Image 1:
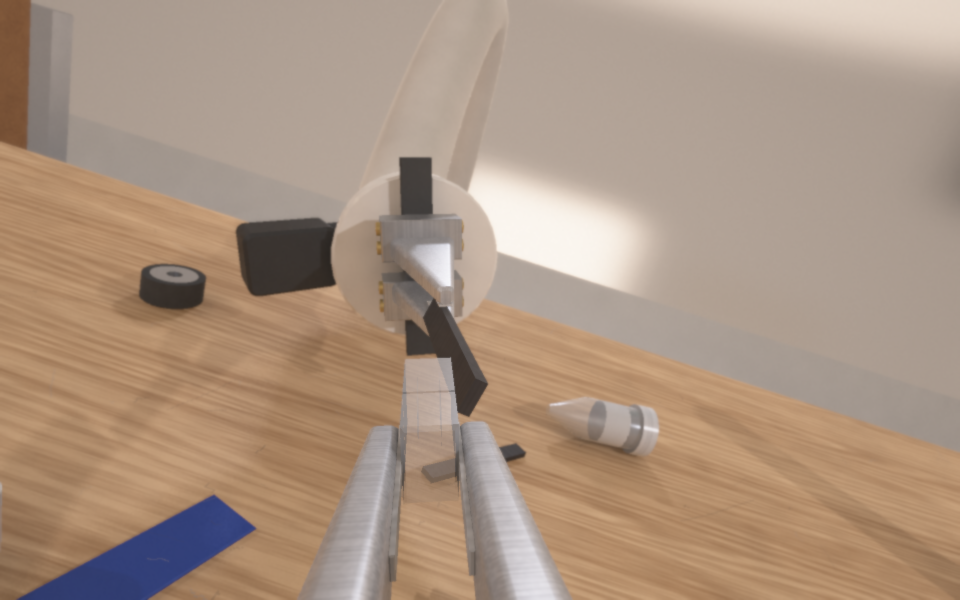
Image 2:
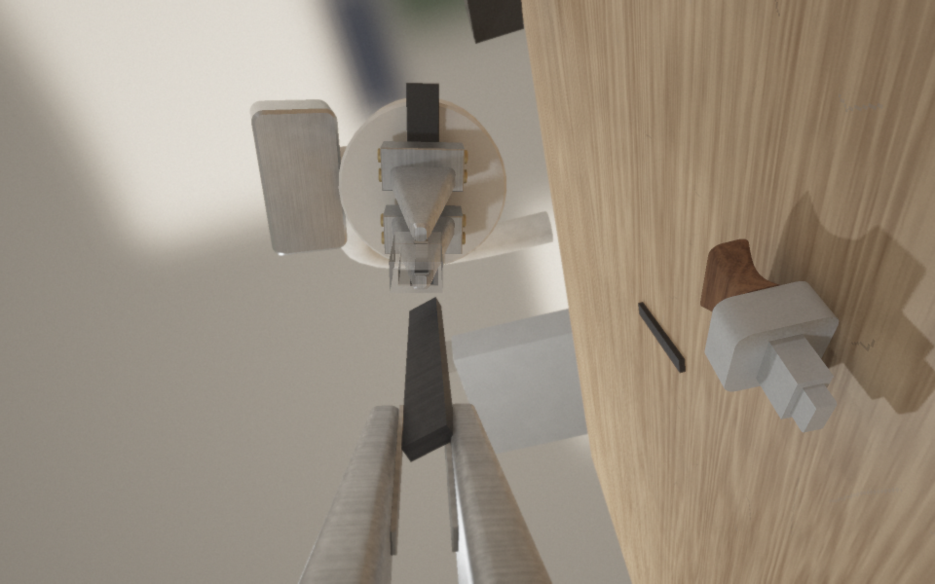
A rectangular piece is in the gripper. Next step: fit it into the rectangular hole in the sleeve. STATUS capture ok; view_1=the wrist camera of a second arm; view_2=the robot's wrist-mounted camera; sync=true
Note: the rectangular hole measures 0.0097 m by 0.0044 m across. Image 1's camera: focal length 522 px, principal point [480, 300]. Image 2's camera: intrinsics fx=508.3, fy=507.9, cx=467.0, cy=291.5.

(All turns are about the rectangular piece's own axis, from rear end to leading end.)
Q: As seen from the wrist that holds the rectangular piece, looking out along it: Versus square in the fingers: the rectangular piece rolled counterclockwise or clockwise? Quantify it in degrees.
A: 29° counterclockwise
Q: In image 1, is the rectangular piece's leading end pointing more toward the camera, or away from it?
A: toward
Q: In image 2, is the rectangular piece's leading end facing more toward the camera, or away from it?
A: away
